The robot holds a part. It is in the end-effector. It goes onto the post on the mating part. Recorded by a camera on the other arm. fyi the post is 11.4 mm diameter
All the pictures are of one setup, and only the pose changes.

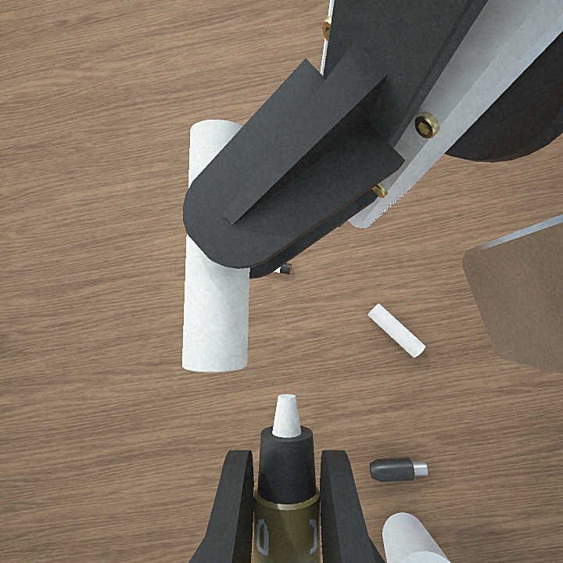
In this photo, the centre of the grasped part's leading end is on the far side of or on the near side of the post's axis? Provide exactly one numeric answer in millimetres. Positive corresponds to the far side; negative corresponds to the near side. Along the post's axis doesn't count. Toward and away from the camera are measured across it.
12.2
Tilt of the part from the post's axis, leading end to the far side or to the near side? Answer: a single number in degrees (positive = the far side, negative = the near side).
3
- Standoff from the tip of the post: 4.4 mm

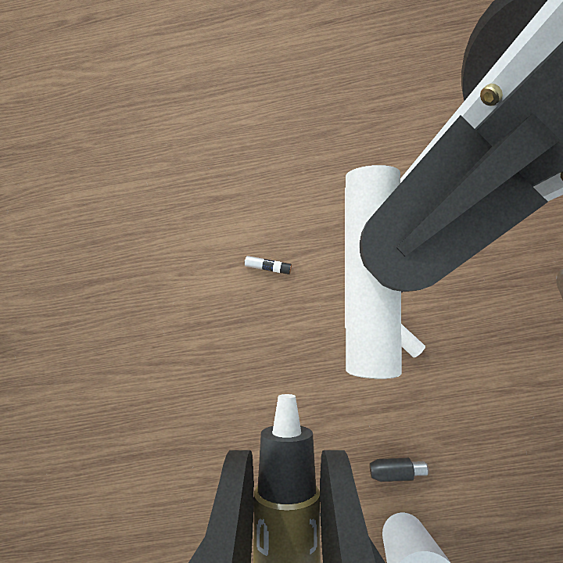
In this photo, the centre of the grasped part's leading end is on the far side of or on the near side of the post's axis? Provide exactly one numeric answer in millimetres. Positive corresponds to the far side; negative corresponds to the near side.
28.3
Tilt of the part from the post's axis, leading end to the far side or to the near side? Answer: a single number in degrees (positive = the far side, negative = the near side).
4
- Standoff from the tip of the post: 0.6 mm
